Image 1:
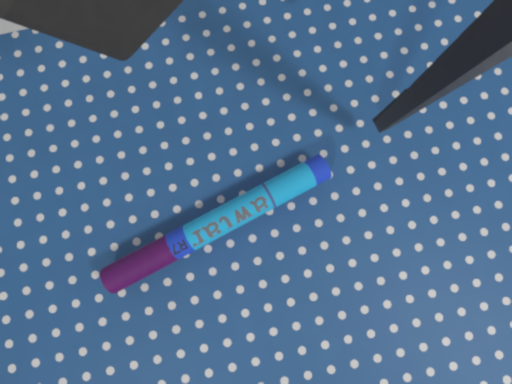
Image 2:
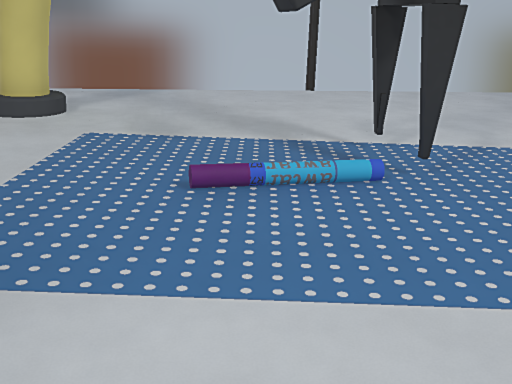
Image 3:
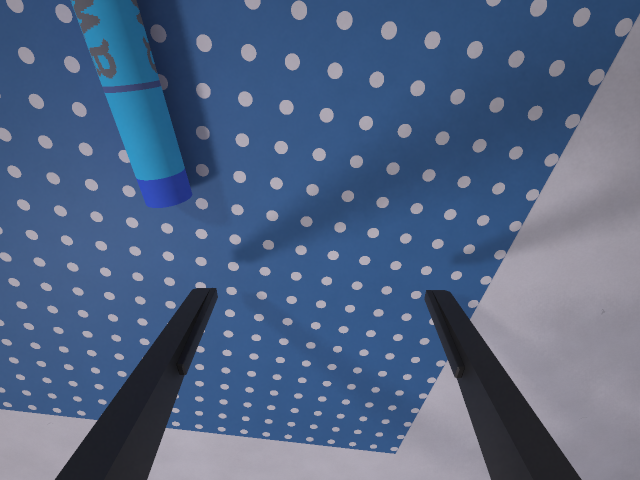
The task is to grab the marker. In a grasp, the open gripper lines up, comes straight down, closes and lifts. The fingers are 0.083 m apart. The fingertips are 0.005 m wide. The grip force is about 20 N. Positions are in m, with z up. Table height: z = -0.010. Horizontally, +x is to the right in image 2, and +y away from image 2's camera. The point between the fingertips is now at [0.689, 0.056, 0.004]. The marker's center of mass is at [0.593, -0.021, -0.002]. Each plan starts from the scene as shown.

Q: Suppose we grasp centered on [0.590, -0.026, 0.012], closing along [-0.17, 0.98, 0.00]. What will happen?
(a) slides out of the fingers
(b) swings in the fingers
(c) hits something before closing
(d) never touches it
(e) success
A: d

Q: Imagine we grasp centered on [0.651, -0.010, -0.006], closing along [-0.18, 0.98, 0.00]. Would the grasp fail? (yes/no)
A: no

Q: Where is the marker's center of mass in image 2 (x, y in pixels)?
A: [288, 173]

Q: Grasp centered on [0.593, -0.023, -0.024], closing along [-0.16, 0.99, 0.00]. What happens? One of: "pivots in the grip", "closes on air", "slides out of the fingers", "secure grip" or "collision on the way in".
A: collision on the way in

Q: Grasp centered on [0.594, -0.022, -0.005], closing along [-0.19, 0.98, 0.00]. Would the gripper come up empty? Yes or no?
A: No

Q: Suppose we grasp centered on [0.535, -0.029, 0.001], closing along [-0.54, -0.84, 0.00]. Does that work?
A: No.

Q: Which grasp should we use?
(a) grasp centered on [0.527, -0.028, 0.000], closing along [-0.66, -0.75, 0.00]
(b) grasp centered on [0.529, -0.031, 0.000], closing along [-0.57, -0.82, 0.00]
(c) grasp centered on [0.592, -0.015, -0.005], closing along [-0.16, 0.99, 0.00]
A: (c)

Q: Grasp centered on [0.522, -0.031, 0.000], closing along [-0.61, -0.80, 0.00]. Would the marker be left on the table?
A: Yes.

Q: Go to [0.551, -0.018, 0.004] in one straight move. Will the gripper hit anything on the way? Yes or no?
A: Yes

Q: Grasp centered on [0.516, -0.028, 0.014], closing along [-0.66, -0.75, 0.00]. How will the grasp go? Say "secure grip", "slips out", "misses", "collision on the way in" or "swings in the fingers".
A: misses
